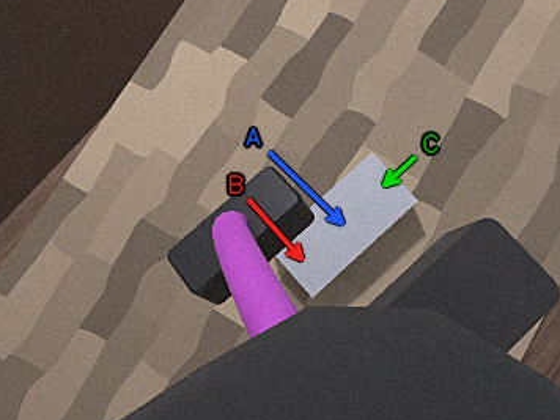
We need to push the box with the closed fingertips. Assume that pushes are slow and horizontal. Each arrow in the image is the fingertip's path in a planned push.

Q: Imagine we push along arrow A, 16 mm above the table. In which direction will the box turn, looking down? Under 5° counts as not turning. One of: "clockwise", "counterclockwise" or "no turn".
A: no turn
